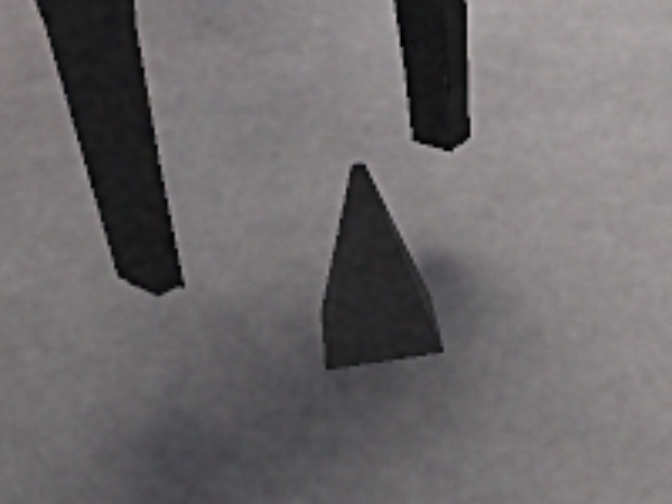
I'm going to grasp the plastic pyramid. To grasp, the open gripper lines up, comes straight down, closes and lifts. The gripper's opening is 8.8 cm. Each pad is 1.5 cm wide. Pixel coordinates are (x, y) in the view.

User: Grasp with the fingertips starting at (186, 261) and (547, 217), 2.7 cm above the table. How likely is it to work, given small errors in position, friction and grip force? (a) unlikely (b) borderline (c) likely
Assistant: c
